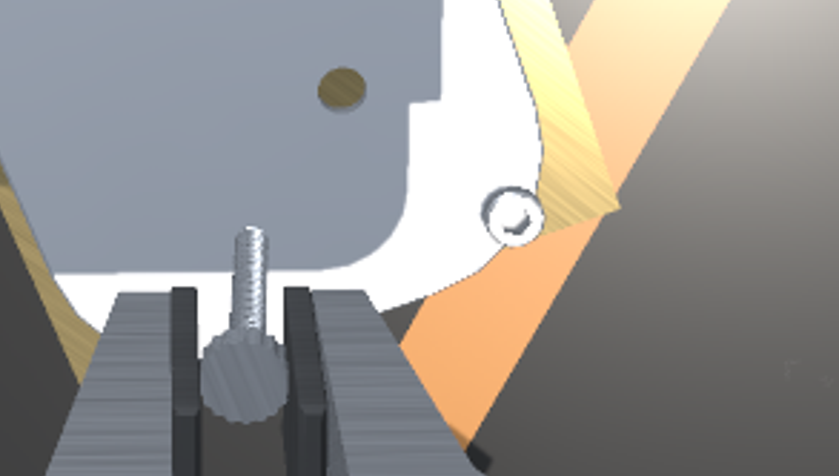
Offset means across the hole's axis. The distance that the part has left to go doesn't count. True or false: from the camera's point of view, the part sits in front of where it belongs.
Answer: False
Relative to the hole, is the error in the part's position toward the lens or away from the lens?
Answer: Away from the lens
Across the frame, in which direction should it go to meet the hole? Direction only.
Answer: right
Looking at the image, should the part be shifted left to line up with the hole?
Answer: No
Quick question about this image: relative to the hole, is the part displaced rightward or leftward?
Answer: It's displaced leftward.
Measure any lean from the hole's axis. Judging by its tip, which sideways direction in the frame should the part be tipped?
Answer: Left
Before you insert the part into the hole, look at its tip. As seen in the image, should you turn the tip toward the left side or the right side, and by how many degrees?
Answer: The left side, 4 degrees
